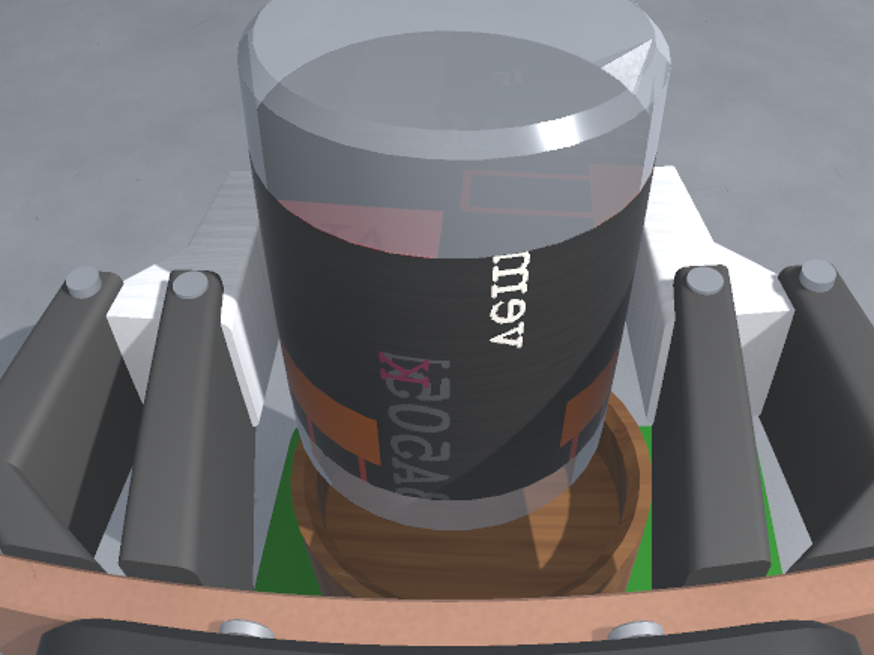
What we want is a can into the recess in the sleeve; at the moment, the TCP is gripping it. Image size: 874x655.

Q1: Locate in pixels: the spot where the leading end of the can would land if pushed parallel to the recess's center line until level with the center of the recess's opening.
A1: [451, 445]
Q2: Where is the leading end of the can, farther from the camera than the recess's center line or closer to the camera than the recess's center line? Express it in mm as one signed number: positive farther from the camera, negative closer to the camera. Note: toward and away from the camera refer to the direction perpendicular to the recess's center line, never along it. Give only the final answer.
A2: 5.1
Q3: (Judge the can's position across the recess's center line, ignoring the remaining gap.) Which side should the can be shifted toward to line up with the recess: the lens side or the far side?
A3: the lens side
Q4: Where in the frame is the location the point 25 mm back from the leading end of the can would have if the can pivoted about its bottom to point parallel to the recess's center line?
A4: [445, 304]
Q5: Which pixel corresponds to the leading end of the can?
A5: [449, 405]
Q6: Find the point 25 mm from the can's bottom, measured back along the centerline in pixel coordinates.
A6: [450, 304]
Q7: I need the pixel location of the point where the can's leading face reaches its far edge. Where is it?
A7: [448, 308]
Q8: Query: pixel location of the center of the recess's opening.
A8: [471, 468]
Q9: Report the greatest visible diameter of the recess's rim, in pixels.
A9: 313
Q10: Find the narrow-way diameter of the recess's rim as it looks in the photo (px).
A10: 251
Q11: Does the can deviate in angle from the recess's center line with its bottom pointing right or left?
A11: Left
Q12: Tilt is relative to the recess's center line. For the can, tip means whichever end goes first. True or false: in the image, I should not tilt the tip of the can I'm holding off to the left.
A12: True
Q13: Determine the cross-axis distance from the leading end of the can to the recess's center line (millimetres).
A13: 6.2
